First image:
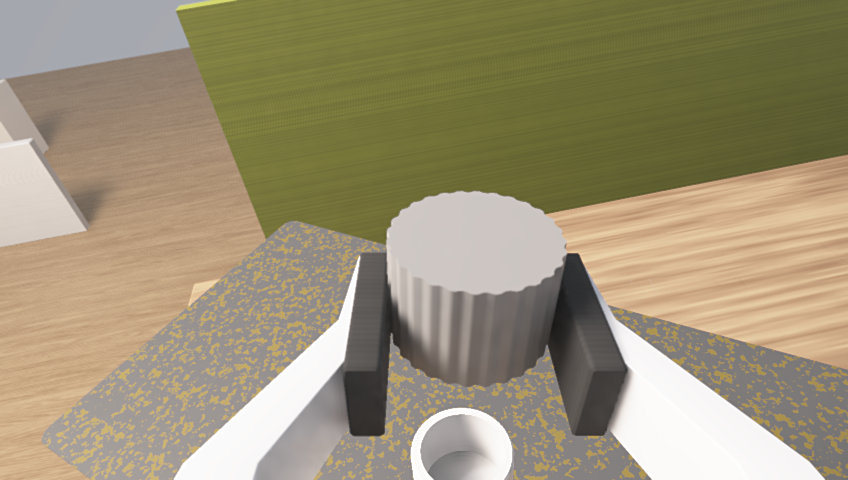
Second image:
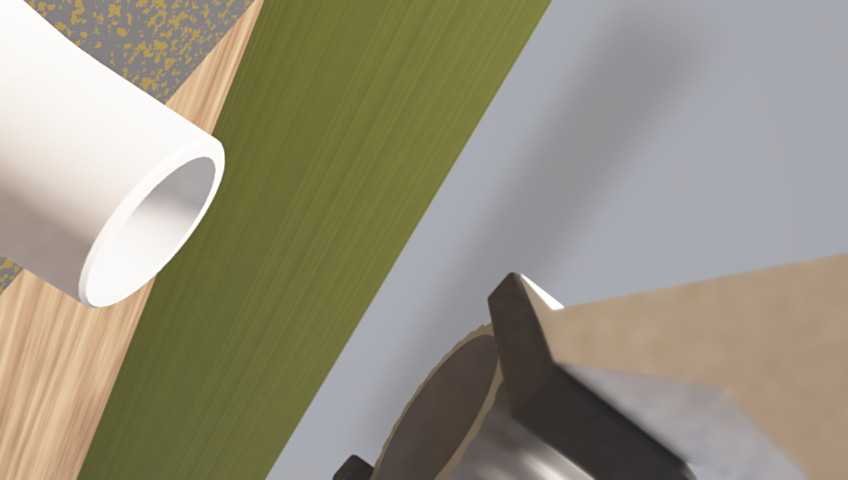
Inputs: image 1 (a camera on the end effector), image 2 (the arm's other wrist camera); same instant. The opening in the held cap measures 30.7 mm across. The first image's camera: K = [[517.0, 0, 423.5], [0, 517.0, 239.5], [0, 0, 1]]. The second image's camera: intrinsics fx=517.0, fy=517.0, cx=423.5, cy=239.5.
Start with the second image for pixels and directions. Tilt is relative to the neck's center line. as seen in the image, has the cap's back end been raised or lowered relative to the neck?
it's been lowered.
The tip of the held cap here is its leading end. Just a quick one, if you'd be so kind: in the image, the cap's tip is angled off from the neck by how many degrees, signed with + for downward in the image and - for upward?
-4°
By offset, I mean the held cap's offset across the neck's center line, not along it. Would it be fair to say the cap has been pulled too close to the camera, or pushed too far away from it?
pushed
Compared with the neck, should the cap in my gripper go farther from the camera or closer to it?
It should go closer to the camera.
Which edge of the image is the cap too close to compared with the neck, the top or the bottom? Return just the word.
bottom
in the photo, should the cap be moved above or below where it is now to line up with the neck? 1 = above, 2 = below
1
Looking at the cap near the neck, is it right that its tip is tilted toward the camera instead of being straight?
Yes
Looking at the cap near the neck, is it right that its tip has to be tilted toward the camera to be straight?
No
